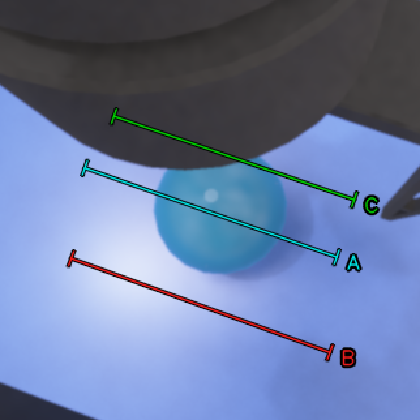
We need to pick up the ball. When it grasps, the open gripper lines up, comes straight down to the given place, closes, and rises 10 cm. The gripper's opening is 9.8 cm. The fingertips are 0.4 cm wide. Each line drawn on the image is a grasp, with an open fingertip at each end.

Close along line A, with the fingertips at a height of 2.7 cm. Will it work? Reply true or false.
true
